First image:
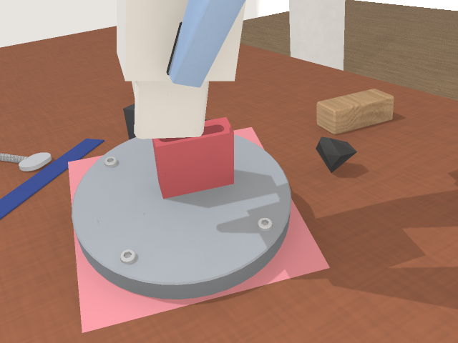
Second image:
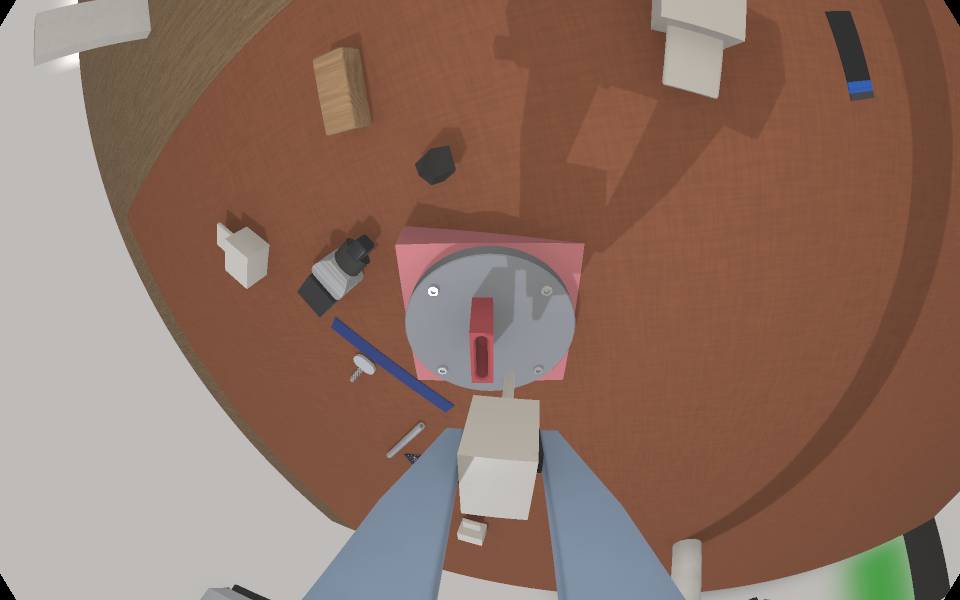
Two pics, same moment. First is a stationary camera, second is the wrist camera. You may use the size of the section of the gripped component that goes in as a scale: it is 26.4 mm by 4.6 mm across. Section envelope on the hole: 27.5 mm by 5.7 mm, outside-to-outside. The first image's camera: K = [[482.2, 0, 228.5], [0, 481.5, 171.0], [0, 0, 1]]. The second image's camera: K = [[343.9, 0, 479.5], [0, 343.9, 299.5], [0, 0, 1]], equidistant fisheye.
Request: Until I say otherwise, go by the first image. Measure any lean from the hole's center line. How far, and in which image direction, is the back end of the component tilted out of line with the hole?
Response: 8.8° to the right

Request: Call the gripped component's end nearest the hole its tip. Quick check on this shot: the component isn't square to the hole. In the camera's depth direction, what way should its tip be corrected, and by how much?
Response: Away from the camera, 8.4°

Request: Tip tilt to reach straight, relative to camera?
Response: 8.4° away from the camera.

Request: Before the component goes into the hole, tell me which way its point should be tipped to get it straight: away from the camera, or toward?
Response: Away

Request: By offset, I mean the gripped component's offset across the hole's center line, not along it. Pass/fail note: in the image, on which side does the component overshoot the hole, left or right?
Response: Left

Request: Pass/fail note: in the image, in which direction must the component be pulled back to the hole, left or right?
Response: Right

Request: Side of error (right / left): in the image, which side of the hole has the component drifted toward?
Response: Left

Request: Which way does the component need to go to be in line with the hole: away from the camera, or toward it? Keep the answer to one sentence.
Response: It needs to go away from the camera.

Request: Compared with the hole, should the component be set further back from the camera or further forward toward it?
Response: Further back
